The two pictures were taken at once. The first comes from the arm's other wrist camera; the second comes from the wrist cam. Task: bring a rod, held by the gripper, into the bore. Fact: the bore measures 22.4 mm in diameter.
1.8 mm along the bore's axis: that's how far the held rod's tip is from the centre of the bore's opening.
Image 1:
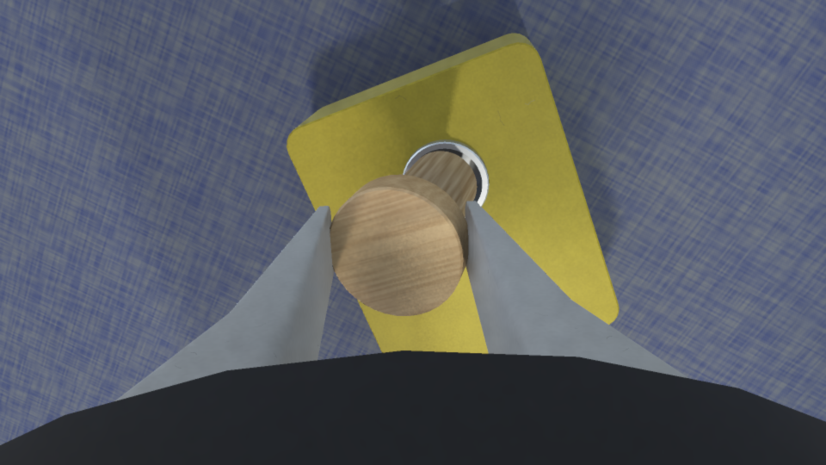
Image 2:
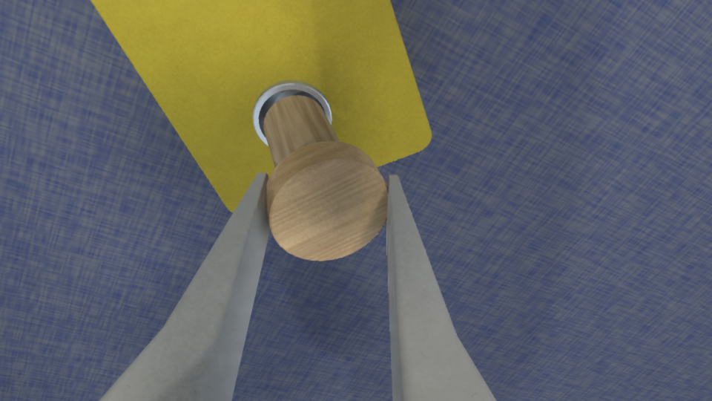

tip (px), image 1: (442, 184)
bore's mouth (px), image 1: (445, 184)
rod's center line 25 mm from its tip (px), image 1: (421, 214)
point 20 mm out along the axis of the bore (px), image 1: (440, 207)
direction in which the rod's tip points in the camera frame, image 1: [0.27, -0.37, 0.89]
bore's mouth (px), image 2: (292, 120)
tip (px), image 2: (295, 124)
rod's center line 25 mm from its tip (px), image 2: (310, 163)
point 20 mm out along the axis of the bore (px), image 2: (294, 151)
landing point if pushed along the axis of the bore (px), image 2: (294, 122)
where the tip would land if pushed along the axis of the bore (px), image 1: (442, 183)

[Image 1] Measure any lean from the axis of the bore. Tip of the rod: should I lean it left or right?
Left.

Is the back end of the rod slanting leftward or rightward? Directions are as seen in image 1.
It slants leftward.

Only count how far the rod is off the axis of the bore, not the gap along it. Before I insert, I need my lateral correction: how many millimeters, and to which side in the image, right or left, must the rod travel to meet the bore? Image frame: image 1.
0.8 mm, right

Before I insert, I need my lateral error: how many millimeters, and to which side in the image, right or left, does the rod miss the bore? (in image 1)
0.8 mm, left

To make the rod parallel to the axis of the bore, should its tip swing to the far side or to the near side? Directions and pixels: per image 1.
far side
